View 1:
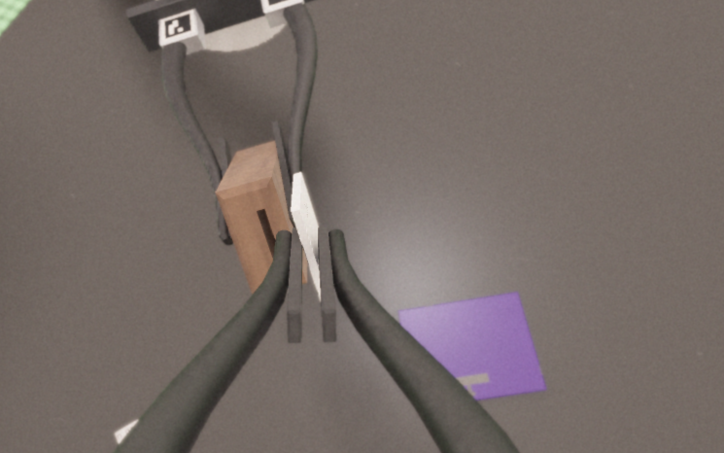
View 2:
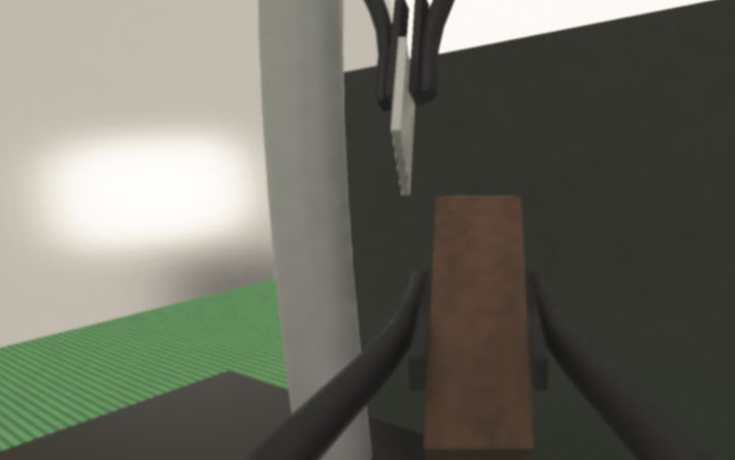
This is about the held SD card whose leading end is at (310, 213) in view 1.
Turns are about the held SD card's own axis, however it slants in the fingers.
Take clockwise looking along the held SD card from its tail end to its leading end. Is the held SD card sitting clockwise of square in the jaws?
No
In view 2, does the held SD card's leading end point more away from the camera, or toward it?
Toward
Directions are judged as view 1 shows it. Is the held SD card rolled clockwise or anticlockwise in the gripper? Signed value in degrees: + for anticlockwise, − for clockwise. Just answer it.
16
